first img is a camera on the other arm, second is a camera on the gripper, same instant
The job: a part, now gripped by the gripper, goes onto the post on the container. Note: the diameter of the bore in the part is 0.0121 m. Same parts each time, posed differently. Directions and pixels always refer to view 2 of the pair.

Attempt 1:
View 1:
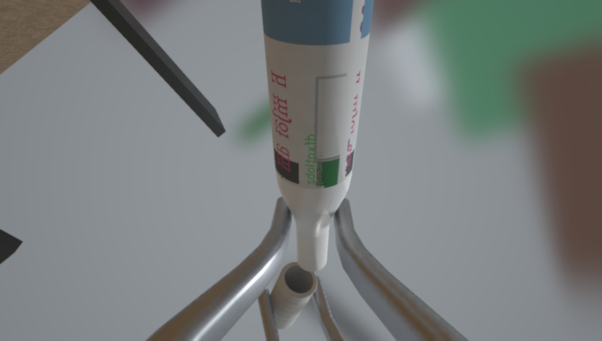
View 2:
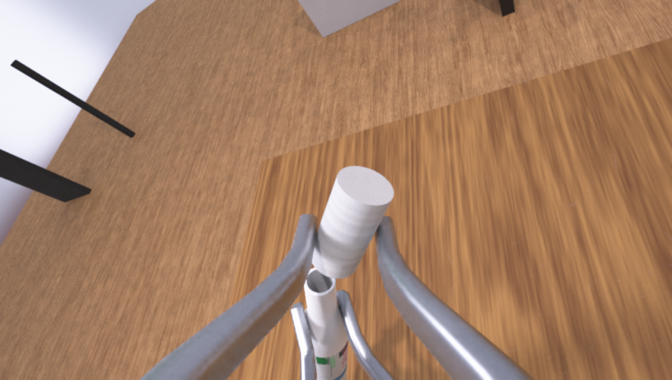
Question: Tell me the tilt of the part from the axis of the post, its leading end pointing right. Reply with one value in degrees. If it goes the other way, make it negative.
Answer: -16.4
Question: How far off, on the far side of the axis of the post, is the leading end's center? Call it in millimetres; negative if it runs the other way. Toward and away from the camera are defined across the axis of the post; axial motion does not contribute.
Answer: 0.5
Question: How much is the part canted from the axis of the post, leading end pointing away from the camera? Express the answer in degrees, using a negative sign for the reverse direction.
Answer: -5.8
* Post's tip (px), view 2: (319, 280)
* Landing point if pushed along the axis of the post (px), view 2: (334, 278)
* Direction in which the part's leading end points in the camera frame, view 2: [-0.28, 0.73, 0.62]
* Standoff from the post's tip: 12.7 mm

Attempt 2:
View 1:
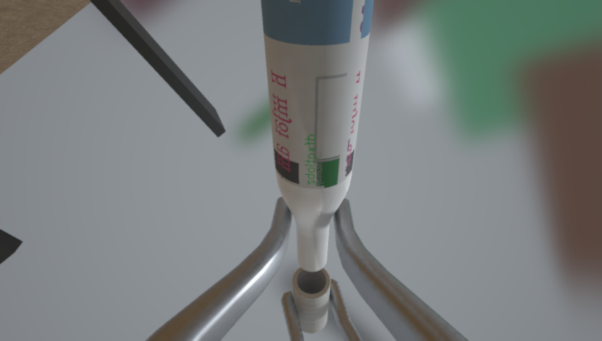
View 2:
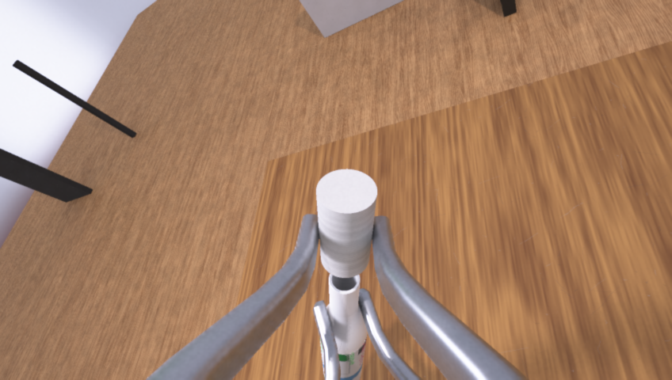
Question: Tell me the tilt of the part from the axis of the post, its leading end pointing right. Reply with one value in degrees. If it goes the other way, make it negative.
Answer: 0.0
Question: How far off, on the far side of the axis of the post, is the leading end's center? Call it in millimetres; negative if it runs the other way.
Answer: 0.0
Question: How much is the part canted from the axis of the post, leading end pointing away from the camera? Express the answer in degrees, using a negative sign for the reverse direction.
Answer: 0.0
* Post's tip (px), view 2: (344, 279)
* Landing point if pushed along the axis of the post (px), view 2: (344, 279)
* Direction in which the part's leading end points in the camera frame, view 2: [0.00, 0.68, 0.73]
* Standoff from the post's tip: 14.6 mm
